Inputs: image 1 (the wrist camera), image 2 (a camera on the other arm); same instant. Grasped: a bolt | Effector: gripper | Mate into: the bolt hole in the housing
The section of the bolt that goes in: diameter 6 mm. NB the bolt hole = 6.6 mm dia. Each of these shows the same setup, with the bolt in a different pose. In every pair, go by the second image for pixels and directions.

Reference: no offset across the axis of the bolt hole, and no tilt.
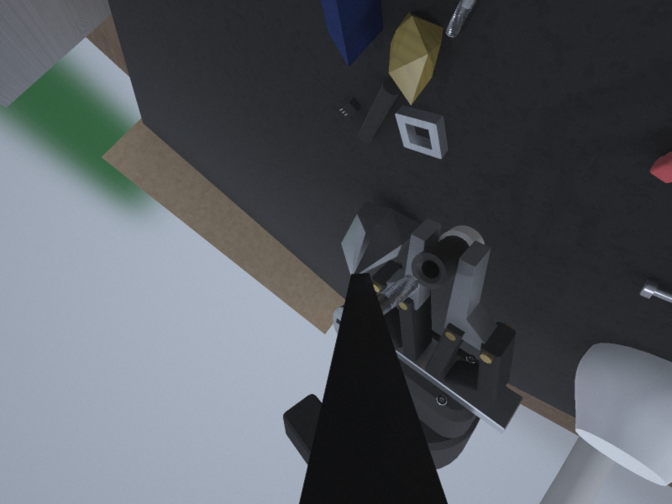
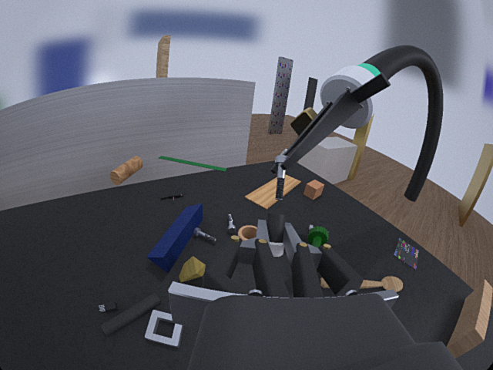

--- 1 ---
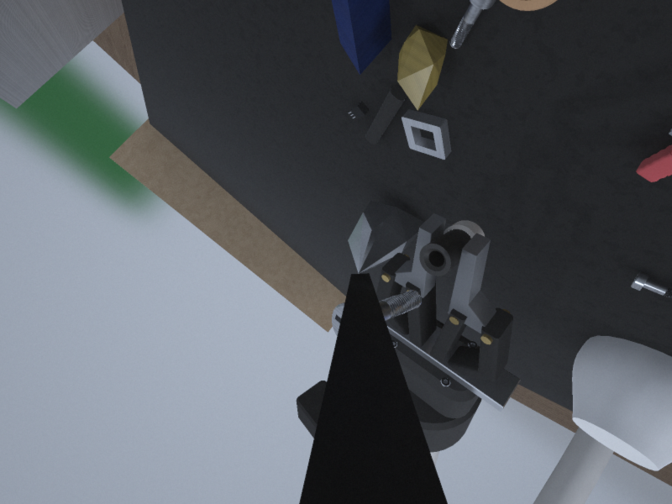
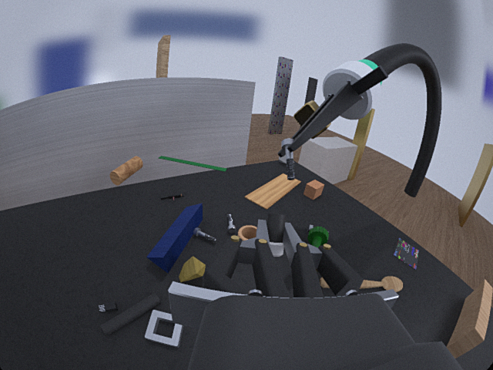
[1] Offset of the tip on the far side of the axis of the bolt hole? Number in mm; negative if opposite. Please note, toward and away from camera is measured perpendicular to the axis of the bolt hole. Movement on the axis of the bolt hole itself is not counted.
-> 1.5
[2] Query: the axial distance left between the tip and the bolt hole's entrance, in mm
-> 26.8

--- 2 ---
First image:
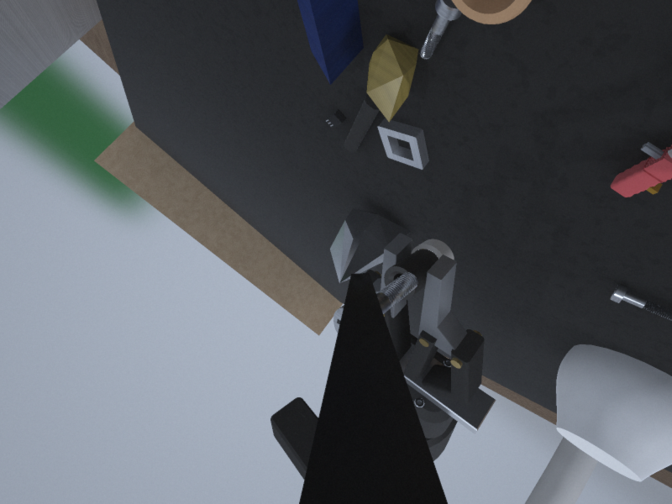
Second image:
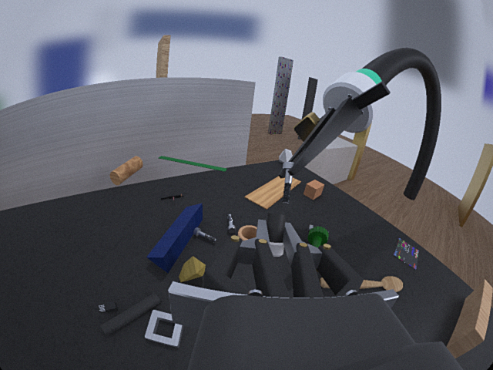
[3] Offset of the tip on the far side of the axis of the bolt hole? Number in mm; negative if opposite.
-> 11.8
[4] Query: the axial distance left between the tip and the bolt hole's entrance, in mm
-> 9.6

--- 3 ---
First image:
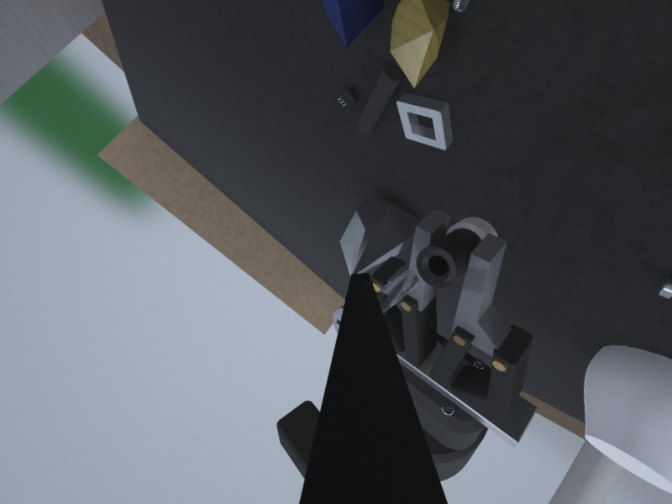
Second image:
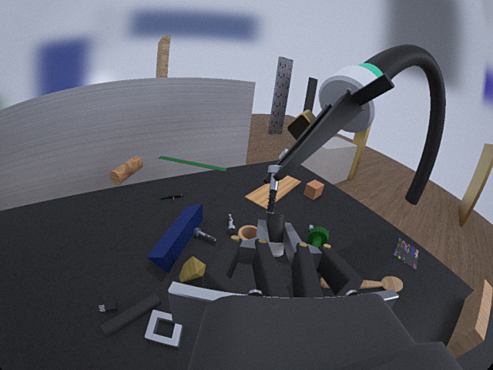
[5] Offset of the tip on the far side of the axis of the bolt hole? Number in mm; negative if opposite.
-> -8.8
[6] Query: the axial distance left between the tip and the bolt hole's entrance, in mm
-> 0.3

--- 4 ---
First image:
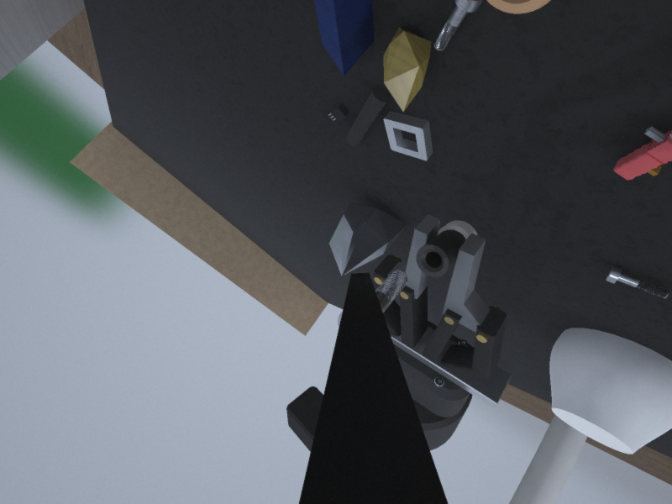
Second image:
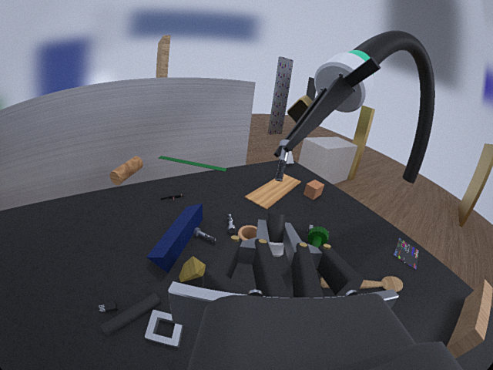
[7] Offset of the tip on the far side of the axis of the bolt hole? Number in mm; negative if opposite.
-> 3.3
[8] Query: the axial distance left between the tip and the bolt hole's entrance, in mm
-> 25.2

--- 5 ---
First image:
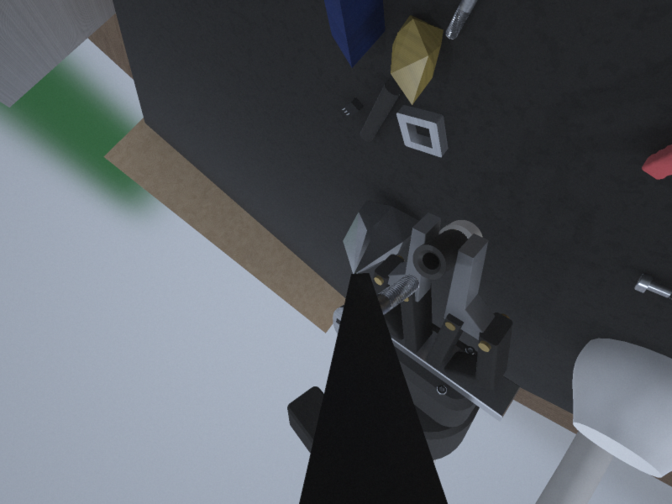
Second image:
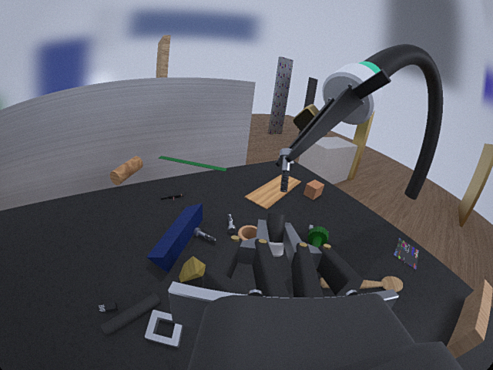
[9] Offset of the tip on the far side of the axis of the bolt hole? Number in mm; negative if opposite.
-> 1.4
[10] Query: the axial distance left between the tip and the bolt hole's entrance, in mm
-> 17.0
